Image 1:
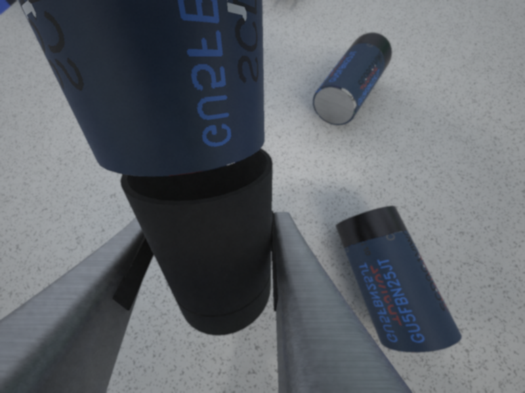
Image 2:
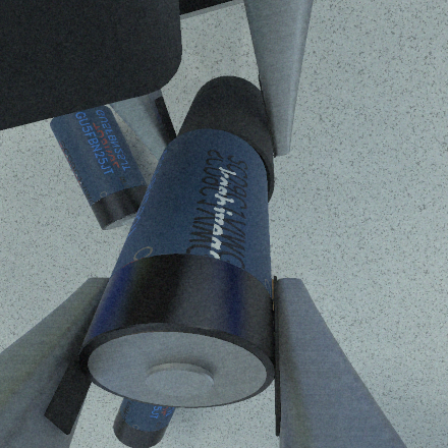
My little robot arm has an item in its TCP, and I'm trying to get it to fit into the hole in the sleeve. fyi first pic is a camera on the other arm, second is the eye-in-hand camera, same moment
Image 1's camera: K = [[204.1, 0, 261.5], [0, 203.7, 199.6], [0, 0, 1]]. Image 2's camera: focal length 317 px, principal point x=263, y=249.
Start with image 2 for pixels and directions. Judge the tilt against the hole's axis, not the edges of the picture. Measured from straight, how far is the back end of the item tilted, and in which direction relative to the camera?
2°, away from the camera

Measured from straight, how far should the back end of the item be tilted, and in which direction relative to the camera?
2°, toward the camera

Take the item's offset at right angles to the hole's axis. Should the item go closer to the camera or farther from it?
Farther

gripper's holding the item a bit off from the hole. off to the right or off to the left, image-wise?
to the left

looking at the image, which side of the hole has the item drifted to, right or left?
left

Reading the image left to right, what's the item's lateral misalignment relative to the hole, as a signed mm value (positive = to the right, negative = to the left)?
-2.2 mm
